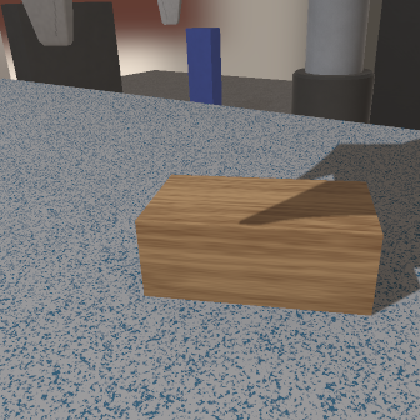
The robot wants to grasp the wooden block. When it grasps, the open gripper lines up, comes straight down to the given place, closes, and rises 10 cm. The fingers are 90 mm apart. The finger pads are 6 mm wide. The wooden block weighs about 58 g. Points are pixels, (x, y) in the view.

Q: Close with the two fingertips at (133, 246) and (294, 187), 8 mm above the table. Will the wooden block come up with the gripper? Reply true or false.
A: false
